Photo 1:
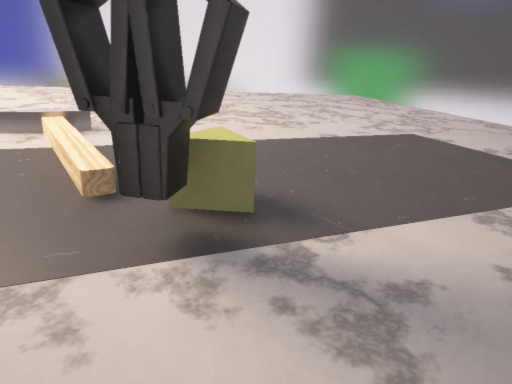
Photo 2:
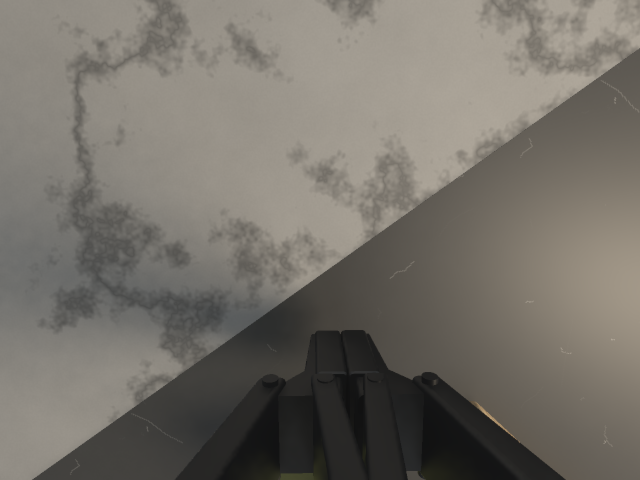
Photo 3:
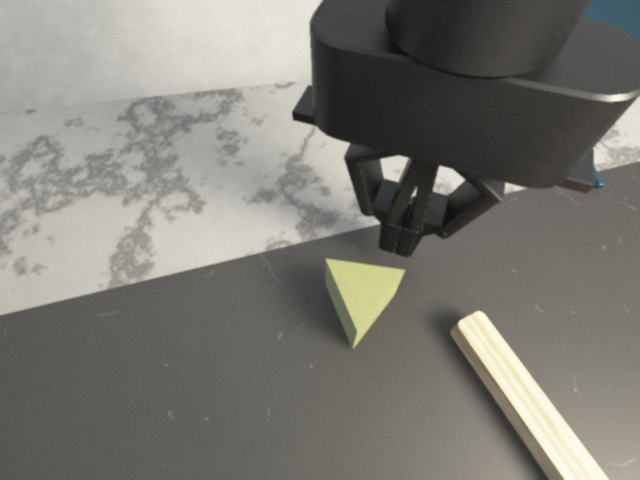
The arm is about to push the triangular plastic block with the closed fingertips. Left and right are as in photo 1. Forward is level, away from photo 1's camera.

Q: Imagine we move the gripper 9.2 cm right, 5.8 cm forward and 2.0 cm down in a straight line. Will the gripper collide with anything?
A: Yes.
